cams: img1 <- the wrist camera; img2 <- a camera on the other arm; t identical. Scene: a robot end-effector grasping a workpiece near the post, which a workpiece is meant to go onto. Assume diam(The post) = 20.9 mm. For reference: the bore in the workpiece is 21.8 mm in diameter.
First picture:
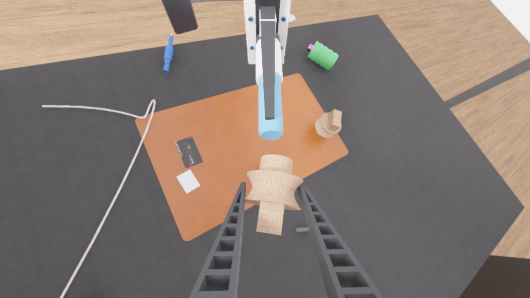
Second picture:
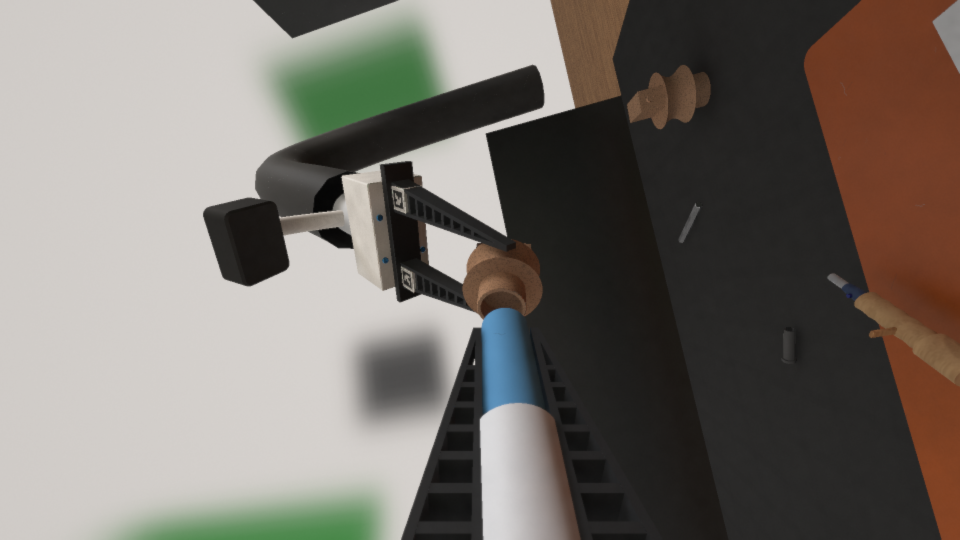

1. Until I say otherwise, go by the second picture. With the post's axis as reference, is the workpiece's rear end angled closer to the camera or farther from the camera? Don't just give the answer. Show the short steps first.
Leading end at (501, 308)
50 mm back along its center line: (503, 257)
If it were straight, that would be at (497, 268)
The difference has a component of 10.8 px closer to the camera
At about 1.44 px/mm, that's 10.8 / 1.44 = 7.5 mm
Its rear end leans asin(7.5 / 50) = 9° that way, so its leading end points farther from the camera
Answer: closer

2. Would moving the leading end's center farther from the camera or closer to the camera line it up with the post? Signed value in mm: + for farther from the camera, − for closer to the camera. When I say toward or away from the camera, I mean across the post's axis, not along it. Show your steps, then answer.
The second picture: leading end at (501, 308), post at (504, 325)
The first picture: leading end at (277, 159), post at (271, 135)
Let g be the gap along the axis, d the offset away from the second picture's camera, and s the offset to the right in the second picture
s ≈ -0.5 mm
In the second picture it looks 8.8 mm out along the axis: 0.55 g - 0.84 d = 8.8
In the first picture it looks 19.6 mm out along the axis: 0.88 g + 0.08 d + 0.47 s = 19.6
Solving: g = 22.2 mm, d = 4.0 mm
Answer: -4.0
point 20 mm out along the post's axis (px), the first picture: (271, 157)
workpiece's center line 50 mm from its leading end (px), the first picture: (268, 226)
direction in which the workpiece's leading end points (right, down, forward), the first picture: [0.14, -0.93, 0.35]
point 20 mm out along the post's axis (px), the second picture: (501, 303)
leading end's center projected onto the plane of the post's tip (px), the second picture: (504, 332)
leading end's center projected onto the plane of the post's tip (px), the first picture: (275, 135)
